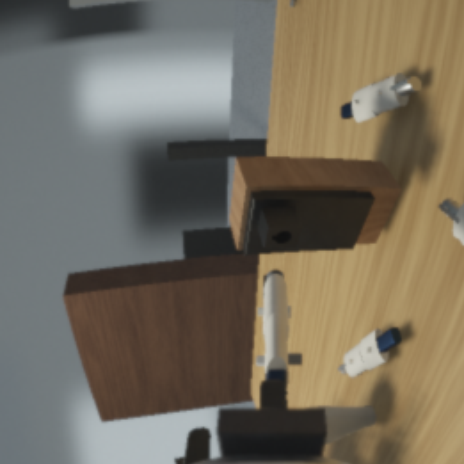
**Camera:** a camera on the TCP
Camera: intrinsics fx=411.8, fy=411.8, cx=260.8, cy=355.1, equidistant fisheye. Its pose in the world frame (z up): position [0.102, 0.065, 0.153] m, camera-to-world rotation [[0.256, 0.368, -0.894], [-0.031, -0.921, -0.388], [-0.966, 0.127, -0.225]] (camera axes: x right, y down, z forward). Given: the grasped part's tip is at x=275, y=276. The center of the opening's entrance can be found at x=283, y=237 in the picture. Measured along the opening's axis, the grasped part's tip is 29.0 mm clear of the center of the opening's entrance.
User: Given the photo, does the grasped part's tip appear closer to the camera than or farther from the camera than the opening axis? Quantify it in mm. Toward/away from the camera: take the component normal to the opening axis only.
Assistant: closer, 5.6 mm
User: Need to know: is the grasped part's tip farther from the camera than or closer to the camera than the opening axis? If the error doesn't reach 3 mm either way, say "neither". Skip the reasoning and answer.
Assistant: closer
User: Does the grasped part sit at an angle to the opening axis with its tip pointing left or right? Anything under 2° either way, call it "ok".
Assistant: right
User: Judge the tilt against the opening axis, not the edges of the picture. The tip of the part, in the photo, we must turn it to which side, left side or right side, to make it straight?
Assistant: left
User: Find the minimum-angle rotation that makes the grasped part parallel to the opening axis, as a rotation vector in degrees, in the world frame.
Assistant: [10, 12, -16]
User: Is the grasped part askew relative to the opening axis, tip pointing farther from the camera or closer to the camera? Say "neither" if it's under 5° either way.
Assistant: farther
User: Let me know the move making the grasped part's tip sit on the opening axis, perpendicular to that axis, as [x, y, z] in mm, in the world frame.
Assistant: [-0.7, -0.9, -11.9]
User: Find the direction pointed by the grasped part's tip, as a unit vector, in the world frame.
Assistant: [-0.90, 0.35, -0.27]
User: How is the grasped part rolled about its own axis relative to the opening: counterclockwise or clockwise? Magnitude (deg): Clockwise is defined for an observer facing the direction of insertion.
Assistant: Unclear from this view: somewhere between 3.0° clockwise and 29.0° counterclockwise. A closer look or another angle would help.
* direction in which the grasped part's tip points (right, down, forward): [0.02, -0.69, 0.72]
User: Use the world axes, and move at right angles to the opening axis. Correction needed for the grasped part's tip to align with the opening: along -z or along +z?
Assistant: -z
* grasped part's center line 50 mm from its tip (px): x=276, y=343
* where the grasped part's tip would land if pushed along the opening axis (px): x=262, y=237
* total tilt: 22.5°
